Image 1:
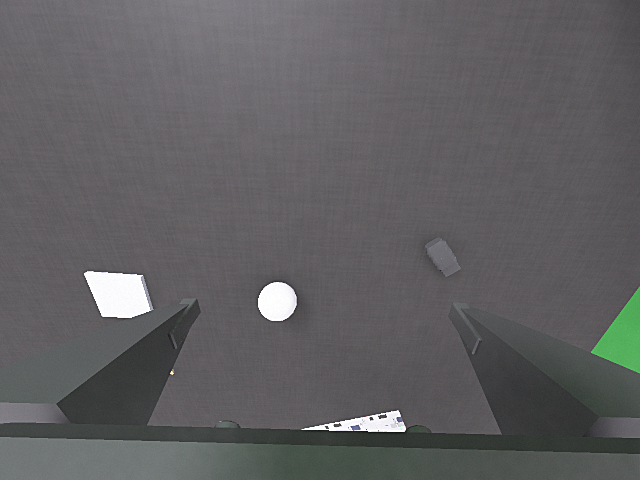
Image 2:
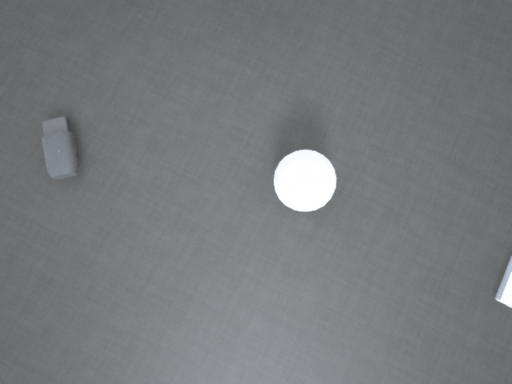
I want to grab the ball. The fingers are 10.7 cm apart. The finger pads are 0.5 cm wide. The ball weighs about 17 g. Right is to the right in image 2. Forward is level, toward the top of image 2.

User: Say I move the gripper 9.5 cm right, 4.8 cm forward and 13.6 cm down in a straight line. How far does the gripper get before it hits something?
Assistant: About 16.5 cm
